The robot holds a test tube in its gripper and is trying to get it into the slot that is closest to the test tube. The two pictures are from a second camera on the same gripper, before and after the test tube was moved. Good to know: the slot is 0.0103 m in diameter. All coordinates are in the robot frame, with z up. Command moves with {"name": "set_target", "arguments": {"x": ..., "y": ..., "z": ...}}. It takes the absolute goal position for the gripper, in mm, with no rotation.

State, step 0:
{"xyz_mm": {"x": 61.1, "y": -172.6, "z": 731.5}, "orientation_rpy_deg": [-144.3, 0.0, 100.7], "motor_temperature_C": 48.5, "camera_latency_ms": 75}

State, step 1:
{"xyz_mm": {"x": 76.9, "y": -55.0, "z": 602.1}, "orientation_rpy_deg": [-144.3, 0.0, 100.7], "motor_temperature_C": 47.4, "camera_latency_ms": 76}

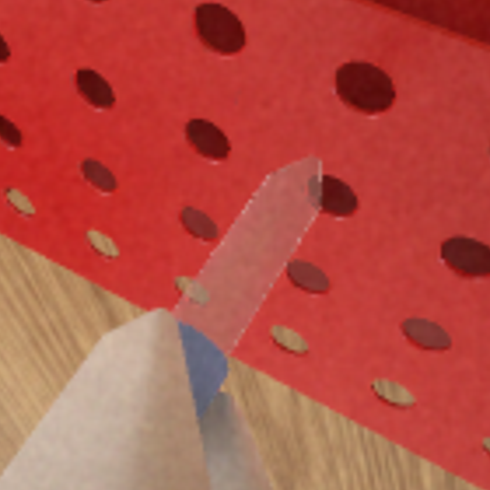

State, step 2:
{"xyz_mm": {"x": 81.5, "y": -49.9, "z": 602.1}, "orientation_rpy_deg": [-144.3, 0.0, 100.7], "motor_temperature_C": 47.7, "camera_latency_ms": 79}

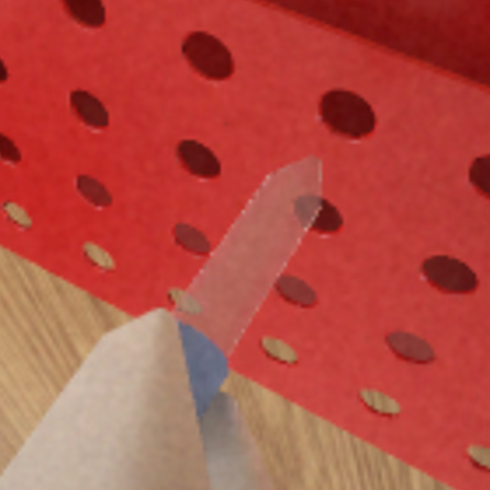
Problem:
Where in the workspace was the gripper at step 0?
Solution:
{"x": 61.1, "y": -172.6, "z": 731.5}

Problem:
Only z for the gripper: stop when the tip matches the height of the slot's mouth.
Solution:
{"name": "set_target", "arguments": {"x": 81.5, "y": -49.9, "z": 590.1}}

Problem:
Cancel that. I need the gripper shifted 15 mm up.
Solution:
{"name": "set_target", "arguments": {"x": 81.5, "y": -49.9, "z": 617.1}}
